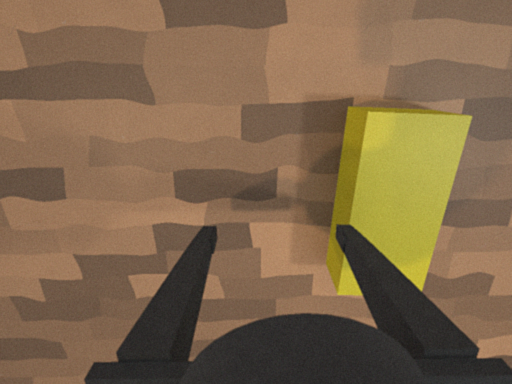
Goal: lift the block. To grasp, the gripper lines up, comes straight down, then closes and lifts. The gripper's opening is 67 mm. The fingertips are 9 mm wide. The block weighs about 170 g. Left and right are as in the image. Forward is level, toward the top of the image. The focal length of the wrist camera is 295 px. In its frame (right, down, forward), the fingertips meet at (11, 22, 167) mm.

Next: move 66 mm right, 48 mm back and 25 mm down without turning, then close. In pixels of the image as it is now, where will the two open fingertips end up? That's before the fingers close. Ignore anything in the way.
(318, 275) and (414, 274)

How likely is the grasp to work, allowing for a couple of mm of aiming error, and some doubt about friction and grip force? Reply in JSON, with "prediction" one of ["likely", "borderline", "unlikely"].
{"prediction": "likely"}
